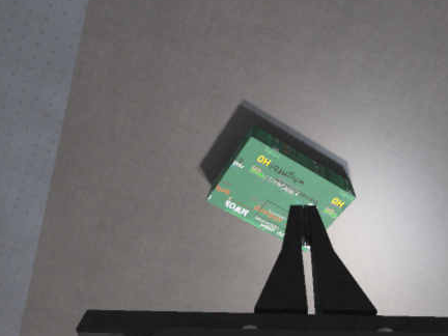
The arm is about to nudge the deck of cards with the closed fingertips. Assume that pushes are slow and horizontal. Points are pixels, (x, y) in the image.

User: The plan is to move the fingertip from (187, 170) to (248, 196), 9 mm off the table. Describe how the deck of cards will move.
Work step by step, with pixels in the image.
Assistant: In the image, it goes mostly right.
The center of mass is at (280, 191).
The push's line passes below the center of mass.
Pushing right, below the center of mass, turns it counterclockwise.
Answer: It slides, and turns counterclockwise by about 15° (seen from above).
